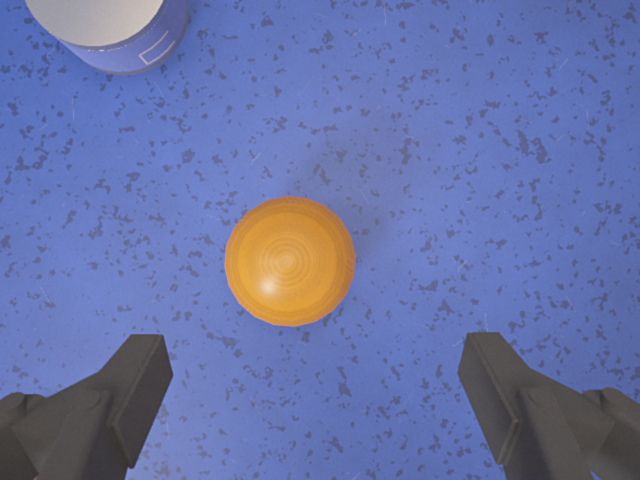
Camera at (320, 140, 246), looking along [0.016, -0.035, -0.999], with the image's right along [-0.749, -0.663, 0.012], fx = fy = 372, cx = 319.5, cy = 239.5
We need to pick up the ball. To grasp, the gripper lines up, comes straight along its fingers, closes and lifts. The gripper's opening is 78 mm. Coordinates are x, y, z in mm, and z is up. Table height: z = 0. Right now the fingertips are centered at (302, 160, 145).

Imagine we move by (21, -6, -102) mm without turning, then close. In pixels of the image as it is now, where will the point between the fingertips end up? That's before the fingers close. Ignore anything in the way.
(294, 269)

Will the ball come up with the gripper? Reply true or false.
true
